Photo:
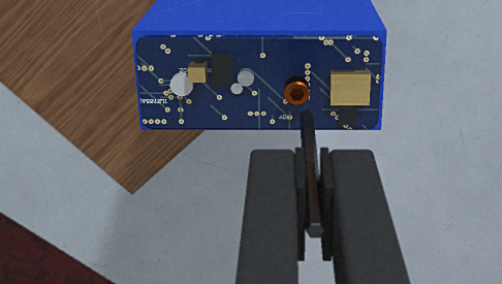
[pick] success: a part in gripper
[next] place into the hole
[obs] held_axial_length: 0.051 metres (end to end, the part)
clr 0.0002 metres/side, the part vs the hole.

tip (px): [306, 115]
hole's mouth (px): [297, 94]
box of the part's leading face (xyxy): [300, 109, 312, 120]
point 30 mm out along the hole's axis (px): [299, 145]
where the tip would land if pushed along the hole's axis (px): [305, 103]

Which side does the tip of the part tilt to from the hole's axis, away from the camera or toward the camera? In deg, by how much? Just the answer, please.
0 deg

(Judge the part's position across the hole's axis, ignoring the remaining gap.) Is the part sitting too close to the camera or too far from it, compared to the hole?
Too far

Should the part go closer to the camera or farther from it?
Closer

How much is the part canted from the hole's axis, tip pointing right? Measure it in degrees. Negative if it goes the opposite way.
0

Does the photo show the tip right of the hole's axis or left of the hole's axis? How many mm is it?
right, 2.1 mm
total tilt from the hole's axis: 0 deg
